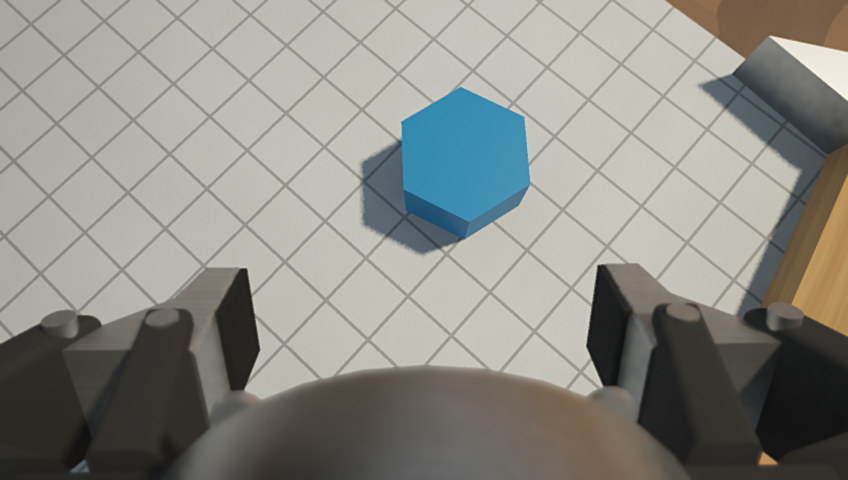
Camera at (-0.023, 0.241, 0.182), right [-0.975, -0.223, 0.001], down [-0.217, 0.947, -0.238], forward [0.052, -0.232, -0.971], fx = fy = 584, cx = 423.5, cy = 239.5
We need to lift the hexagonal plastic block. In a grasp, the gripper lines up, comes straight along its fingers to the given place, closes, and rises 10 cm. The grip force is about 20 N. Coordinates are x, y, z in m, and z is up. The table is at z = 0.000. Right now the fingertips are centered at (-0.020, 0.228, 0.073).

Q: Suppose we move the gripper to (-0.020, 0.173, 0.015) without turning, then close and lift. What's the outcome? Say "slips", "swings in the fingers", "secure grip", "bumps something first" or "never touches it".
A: secure grip
